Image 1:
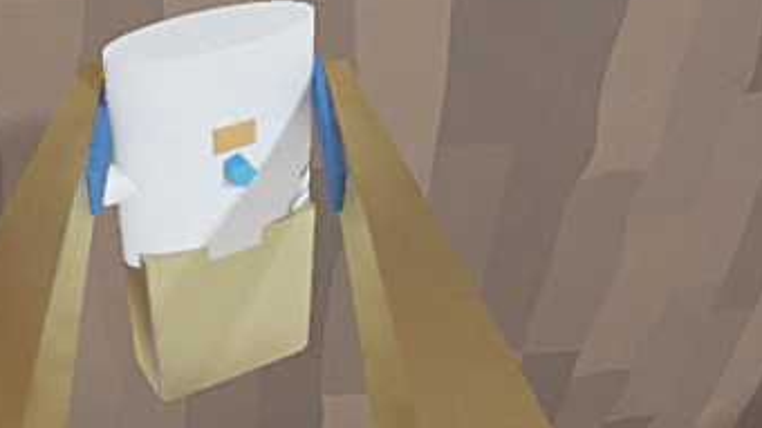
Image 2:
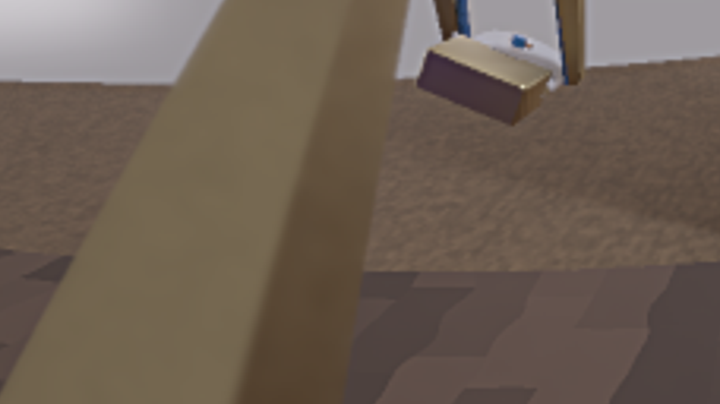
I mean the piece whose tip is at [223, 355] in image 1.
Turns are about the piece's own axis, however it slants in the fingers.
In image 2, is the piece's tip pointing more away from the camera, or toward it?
Toward
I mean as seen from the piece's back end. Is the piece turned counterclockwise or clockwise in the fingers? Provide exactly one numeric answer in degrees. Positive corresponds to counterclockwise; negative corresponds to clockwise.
26
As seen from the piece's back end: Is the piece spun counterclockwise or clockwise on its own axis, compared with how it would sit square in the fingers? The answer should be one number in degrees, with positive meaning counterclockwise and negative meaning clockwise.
26
